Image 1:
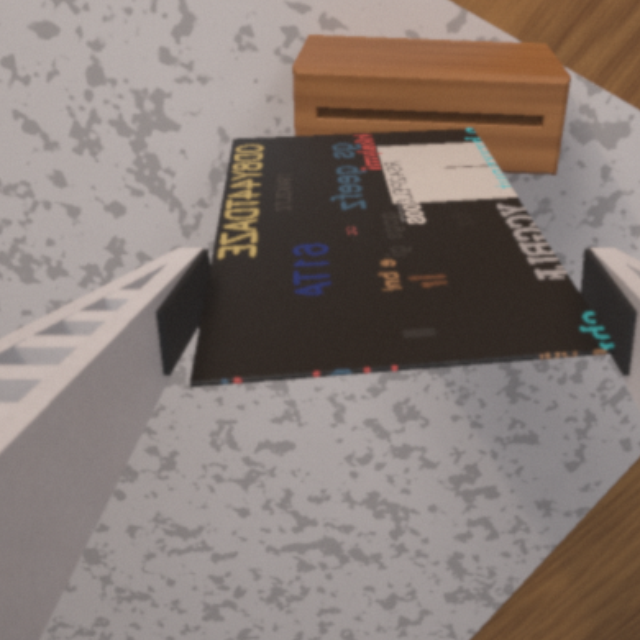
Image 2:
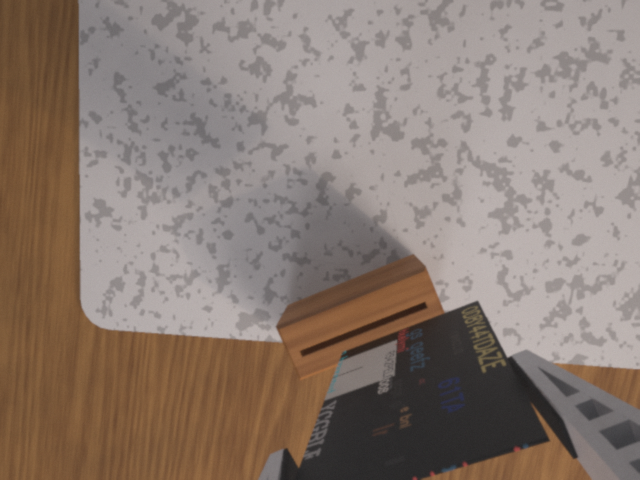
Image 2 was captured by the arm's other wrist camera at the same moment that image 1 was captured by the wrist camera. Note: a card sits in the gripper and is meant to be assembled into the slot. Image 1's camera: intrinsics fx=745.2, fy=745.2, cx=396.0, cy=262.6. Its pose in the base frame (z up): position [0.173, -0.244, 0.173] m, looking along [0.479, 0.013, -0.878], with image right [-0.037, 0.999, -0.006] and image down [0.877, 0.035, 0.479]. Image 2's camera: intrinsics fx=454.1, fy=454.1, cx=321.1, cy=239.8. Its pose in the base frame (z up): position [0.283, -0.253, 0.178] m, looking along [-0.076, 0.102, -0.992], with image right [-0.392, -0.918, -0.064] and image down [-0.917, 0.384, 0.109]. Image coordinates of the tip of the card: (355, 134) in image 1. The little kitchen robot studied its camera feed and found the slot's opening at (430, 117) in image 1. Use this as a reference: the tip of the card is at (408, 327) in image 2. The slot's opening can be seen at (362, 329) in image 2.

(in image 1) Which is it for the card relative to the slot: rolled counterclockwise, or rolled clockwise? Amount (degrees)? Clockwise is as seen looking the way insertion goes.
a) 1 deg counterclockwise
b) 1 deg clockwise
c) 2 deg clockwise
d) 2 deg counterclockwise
d
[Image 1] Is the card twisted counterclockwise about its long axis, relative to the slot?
yes
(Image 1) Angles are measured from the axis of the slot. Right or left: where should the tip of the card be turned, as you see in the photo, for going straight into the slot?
right
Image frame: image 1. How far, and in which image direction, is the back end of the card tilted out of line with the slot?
8° to the right
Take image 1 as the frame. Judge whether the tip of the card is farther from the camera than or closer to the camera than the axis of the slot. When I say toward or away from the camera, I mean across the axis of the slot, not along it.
closer
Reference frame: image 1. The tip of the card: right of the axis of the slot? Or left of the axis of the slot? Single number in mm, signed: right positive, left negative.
-17.5
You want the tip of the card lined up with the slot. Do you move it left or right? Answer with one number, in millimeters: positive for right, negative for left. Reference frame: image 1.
17.5
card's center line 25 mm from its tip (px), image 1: (365, 178)
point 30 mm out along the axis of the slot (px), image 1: (435, 161)
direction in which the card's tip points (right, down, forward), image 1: [-0.13, -0.49, 0.86]
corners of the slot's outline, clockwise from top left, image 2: (299, 351), (425, 301), (427, 307), (302, 356)
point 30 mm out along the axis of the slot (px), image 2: (364, 356)
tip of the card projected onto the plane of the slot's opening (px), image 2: (403, 315)
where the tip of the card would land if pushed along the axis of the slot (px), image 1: (358, 112)
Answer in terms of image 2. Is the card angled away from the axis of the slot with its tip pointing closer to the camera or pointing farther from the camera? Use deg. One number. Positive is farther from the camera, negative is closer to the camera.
-1
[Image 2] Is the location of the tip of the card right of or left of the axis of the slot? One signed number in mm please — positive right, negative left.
17.4
